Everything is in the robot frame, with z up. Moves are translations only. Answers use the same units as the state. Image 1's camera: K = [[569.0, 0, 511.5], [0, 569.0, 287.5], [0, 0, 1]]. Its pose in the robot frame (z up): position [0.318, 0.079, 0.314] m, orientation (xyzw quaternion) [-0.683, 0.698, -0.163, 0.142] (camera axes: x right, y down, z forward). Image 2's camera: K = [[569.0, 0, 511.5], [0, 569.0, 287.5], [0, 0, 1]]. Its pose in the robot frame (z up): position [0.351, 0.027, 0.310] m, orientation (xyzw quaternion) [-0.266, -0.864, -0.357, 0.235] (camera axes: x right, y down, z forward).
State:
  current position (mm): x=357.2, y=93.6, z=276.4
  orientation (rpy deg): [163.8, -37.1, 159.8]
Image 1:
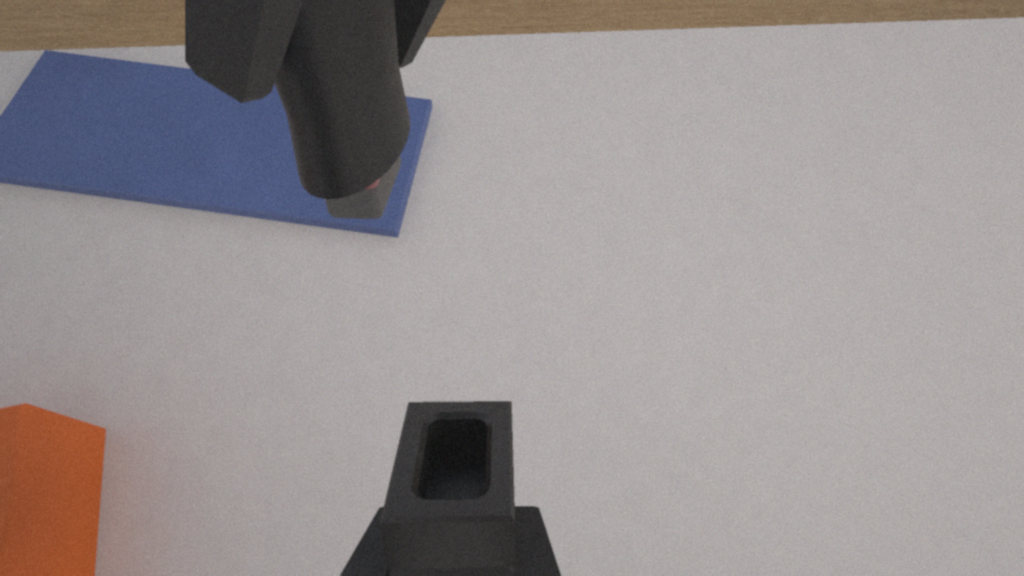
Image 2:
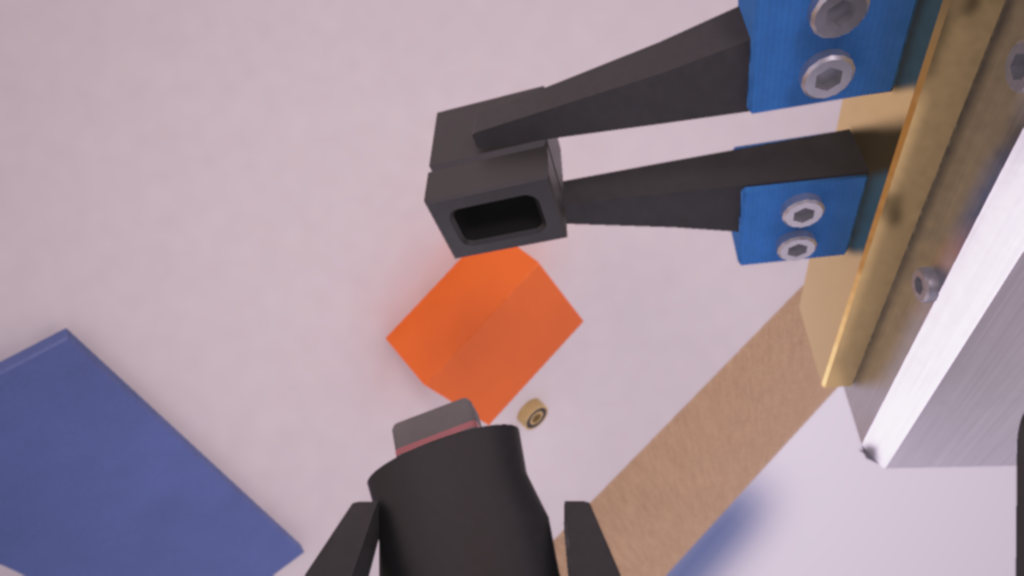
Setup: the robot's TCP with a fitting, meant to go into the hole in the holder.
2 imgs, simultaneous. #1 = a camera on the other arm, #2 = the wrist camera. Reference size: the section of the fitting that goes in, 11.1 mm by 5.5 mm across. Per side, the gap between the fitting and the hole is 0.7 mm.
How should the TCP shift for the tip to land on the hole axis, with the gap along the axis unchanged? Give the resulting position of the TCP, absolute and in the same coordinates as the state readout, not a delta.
x=348.5, y=84.9, z=283.4
